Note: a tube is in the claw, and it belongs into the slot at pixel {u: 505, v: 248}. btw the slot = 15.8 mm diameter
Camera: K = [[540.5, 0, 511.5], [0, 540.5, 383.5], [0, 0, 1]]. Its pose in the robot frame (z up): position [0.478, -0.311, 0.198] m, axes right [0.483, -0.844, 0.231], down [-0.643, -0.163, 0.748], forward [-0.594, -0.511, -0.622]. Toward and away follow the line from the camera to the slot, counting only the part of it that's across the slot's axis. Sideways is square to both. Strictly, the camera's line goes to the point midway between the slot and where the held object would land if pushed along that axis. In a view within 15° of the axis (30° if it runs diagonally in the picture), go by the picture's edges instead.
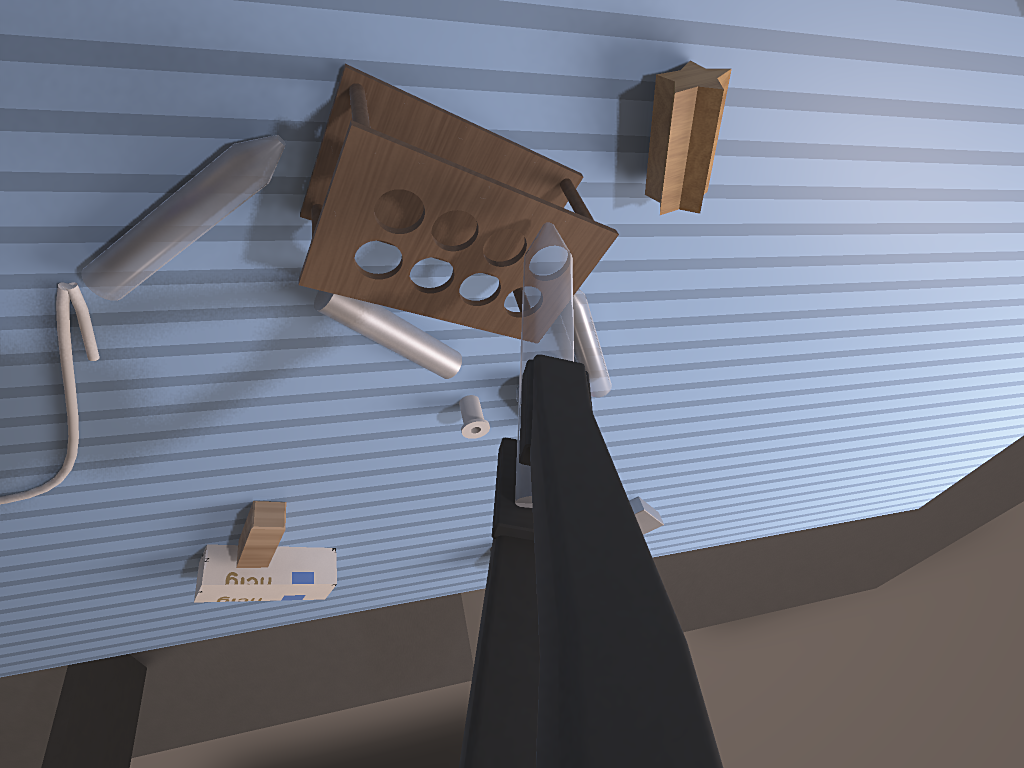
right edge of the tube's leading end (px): (554, 225)
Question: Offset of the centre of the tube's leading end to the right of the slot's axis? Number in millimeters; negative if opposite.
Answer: 16.2
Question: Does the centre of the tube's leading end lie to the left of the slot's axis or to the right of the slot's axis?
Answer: right
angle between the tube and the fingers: 23 deg
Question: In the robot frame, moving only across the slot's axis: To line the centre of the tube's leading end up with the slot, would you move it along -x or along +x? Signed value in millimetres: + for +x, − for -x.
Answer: -17.2
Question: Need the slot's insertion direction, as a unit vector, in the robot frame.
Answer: [0.00, 0.00, -1.00]
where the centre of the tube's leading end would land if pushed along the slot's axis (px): (541, 212)
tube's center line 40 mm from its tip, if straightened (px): (587, 307)
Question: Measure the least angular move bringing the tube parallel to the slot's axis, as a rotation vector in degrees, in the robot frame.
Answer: [7, 19, 0]
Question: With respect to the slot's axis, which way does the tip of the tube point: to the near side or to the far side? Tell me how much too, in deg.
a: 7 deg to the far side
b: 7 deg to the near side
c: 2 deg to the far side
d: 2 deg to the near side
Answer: b
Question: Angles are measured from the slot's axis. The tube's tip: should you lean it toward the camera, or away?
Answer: away
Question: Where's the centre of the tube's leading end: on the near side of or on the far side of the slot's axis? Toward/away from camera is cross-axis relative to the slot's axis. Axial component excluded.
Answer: near side
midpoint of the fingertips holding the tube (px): (540, 413)
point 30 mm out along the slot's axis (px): (526, 304)
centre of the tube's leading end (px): (548, 226)
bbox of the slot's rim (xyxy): [483, 228, 526, 266]
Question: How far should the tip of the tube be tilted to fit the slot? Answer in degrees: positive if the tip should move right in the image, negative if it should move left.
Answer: -19°
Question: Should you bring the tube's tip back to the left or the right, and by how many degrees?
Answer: The left, 19°
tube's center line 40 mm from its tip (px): (547, 330)
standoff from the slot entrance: 8.6 mm
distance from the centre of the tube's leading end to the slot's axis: 17.8 mm
